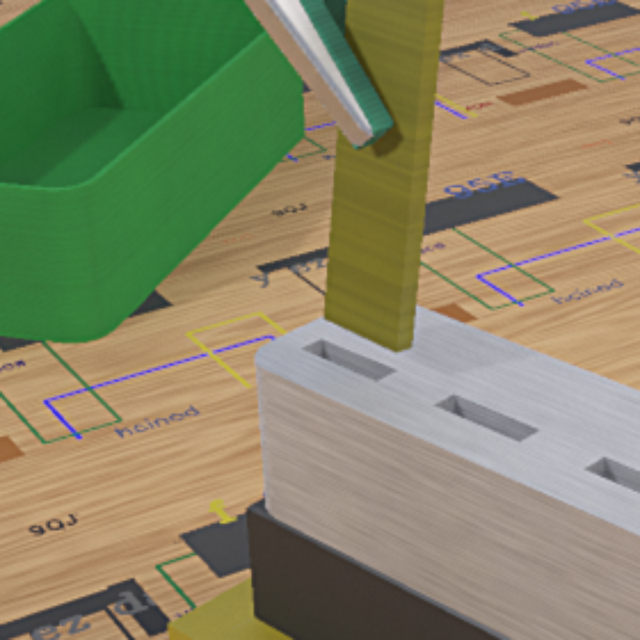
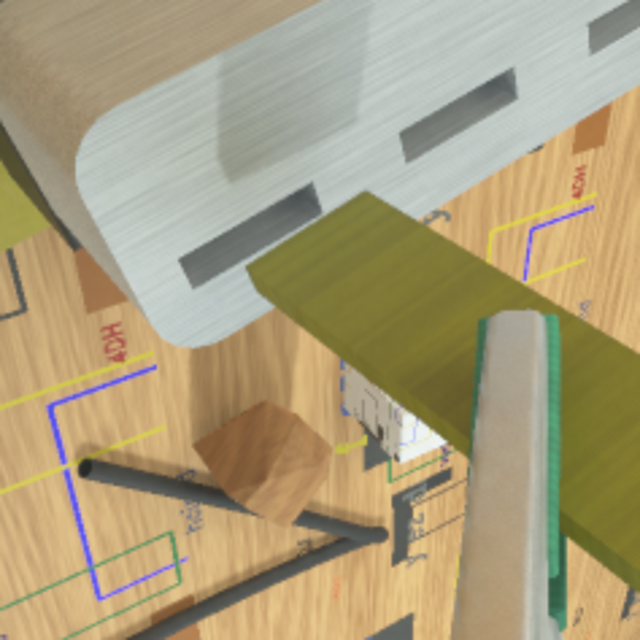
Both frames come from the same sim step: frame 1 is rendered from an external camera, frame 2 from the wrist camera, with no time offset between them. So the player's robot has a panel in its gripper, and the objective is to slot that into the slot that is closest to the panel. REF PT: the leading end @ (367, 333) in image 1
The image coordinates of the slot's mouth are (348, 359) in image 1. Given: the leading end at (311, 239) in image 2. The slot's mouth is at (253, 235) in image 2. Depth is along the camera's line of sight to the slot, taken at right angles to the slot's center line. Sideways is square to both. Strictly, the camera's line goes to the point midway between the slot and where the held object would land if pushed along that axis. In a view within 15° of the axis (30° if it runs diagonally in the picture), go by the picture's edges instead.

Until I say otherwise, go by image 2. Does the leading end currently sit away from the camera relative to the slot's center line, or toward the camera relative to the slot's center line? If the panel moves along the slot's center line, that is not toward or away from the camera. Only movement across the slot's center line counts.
Away
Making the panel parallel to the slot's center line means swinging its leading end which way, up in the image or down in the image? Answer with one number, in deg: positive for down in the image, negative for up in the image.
-5
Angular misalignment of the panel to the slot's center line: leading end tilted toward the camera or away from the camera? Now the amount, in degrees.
6° away
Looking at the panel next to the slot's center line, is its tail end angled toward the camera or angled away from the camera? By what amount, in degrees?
6° toward
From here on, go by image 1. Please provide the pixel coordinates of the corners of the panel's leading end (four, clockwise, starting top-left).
(323, 319), (339, 314), (412, 348), (396, 354)
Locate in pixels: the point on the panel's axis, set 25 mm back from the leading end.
(375, 235)
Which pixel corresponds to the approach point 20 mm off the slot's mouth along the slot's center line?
(344, 284)
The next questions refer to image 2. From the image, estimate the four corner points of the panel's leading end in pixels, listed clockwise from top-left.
(243, 265), (365, 189), (374, 215), (255, 291)
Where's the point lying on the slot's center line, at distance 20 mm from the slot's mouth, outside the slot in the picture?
(316, 295)
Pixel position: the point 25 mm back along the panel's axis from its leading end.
(398, 299)
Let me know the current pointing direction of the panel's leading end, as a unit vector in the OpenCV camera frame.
[-0.65, -0.46, 0.61]
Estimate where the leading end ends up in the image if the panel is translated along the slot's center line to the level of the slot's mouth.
(284, 214)
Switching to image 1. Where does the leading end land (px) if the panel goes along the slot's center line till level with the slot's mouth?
(368, 366)
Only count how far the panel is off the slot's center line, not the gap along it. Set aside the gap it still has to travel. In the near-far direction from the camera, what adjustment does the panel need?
Move it farther from the camera.
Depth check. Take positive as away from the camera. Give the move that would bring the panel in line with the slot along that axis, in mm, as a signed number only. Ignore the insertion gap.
+4.2
